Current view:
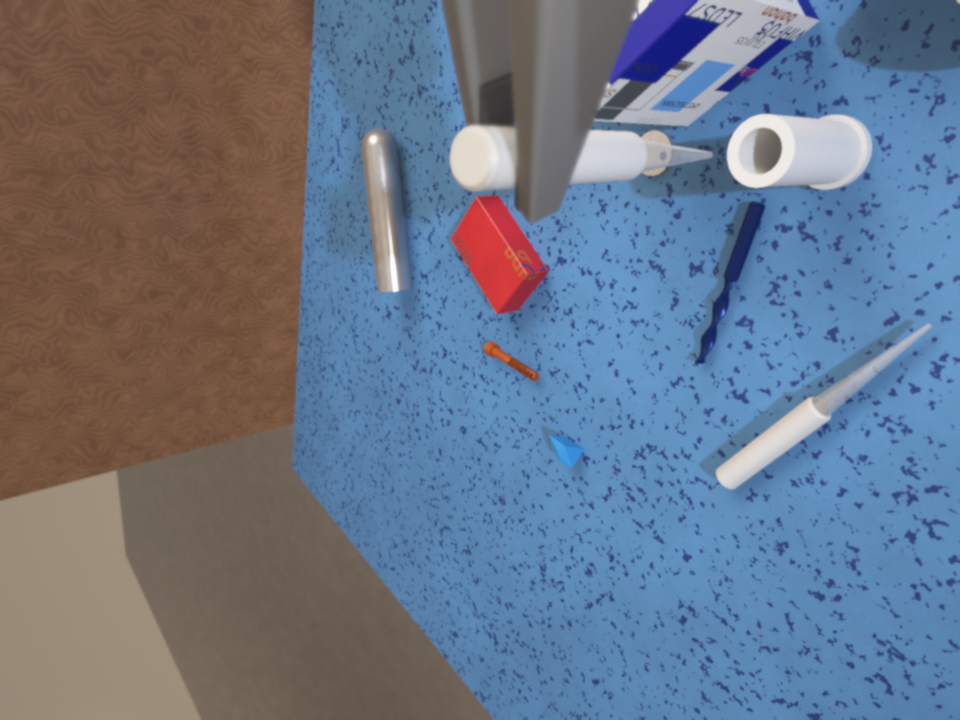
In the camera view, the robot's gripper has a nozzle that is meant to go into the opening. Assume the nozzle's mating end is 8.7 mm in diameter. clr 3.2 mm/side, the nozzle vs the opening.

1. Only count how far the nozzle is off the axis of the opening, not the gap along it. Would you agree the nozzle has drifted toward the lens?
No

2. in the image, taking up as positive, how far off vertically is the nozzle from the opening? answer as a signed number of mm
-1.3 mm

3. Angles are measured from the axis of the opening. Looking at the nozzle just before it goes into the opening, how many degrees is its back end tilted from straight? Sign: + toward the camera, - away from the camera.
+8.8°

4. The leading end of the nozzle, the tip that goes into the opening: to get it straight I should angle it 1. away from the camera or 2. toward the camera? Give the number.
2

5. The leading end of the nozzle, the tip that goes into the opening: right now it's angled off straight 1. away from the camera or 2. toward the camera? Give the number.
1
